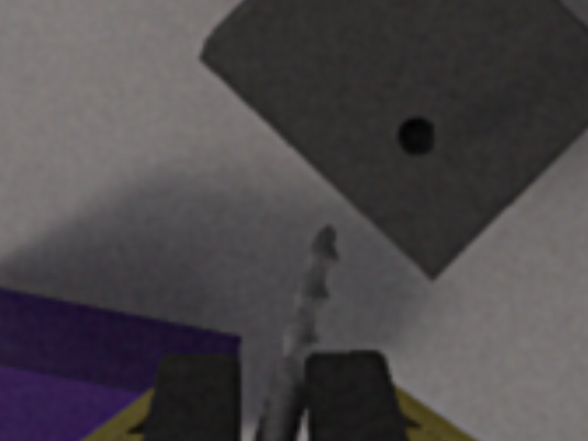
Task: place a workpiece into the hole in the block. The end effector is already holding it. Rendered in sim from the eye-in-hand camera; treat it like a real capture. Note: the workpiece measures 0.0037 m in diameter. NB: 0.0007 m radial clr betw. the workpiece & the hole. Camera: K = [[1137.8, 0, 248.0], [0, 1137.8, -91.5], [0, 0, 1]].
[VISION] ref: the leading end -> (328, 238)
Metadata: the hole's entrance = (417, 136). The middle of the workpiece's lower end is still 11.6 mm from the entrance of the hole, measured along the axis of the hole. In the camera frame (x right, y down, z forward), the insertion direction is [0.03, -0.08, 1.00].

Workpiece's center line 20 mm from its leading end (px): (306, 324)
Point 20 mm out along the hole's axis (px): (437, 186)
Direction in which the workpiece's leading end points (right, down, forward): [0.18, -0.16, 0.97]
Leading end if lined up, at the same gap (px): (428, 164)
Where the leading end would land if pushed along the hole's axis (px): (325, 205)
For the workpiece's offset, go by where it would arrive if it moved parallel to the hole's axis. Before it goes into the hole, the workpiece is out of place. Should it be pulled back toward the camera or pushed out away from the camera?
Pulled back
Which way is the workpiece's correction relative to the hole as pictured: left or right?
Right
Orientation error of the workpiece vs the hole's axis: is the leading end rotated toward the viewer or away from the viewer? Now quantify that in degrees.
3 degrees toward
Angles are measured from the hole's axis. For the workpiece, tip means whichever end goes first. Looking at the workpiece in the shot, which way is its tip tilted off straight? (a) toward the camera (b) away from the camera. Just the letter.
a
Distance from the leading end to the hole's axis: 15.0 mm
